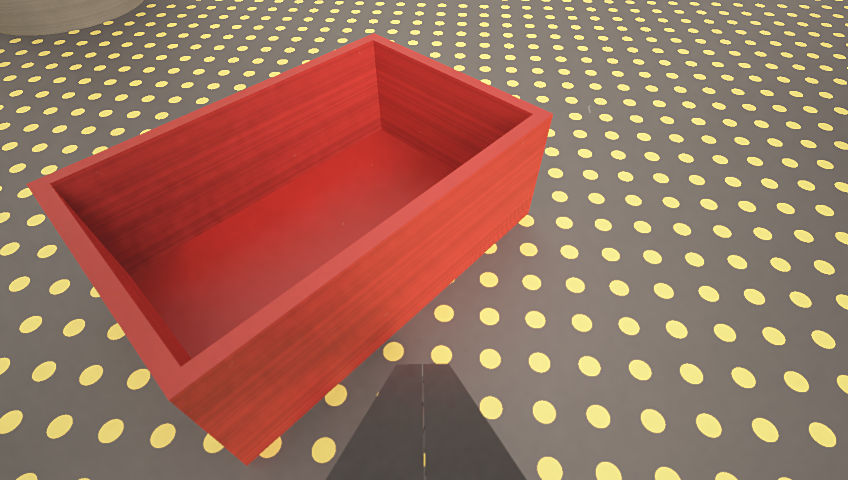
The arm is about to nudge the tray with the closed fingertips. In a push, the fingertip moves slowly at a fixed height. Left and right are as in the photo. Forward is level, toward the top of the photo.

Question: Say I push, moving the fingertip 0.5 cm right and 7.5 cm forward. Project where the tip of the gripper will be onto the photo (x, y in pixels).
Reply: [438, 167]

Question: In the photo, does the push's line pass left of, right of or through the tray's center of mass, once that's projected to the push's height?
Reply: Right of it

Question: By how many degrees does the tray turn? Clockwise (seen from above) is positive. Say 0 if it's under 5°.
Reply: -27
